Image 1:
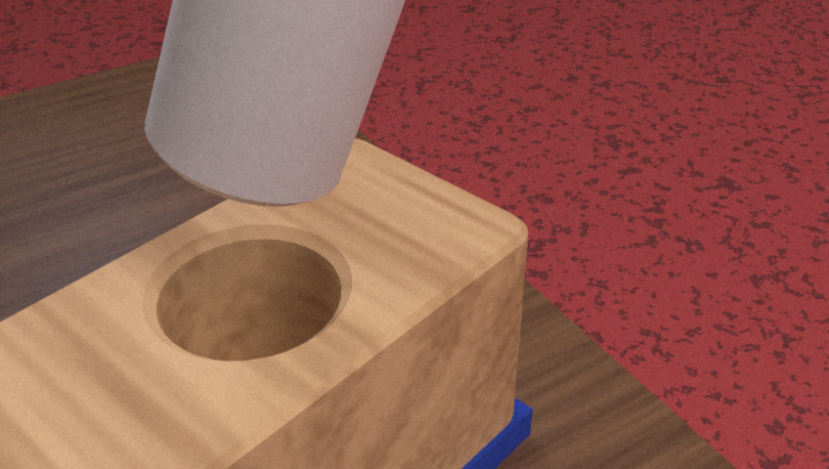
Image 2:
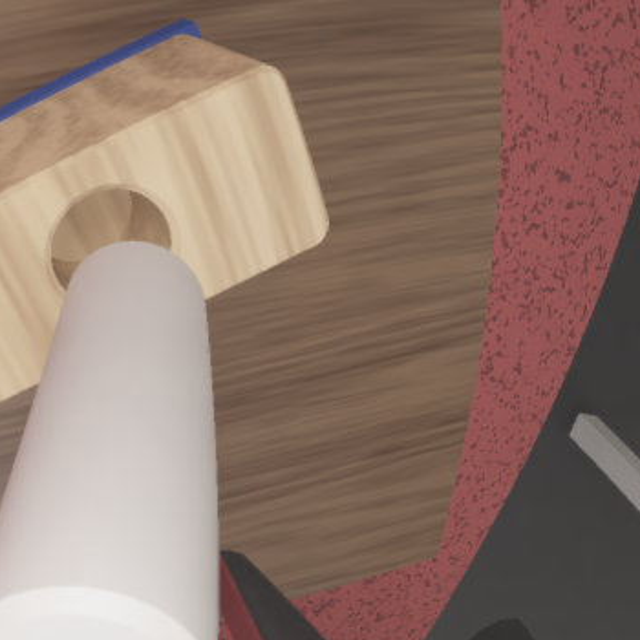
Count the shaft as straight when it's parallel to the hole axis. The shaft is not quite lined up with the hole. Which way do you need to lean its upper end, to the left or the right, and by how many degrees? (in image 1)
To the left, 22°

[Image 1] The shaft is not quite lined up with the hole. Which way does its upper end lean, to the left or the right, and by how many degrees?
To the right, 22°

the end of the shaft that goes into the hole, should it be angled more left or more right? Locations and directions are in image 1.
right

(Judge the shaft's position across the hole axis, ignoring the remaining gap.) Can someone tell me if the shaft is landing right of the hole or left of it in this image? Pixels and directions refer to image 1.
It's landing right of it.

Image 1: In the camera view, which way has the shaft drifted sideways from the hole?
To the right

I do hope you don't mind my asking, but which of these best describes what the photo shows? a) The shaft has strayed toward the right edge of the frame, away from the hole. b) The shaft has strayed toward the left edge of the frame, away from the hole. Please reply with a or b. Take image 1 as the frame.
a

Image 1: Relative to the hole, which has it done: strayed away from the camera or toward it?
away

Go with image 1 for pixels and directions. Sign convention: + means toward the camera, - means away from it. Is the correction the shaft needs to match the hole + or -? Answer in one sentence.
The correction is +.
